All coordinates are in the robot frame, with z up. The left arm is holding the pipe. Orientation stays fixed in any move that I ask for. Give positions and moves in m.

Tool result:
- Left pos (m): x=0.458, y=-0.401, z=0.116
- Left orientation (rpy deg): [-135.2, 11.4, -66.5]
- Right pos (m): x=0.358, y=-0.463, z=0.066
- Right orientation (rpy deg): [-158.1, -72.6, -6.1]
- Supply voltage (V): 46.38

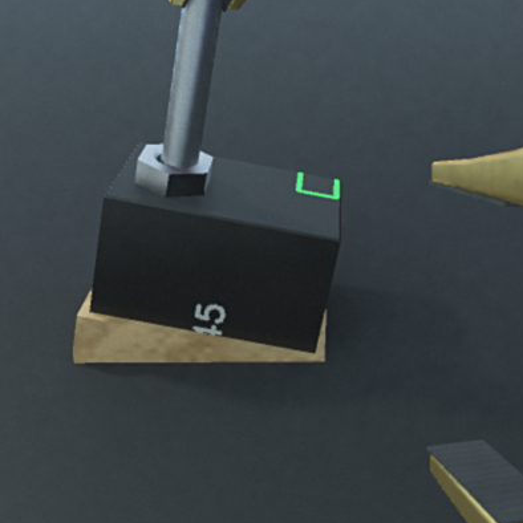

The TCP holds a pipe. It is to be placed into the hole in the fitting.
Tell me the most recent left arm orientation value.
[-135.2, 11.4, -66.5]
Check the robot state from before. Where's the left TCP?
x=0.458, y=-0.401, z=0.116
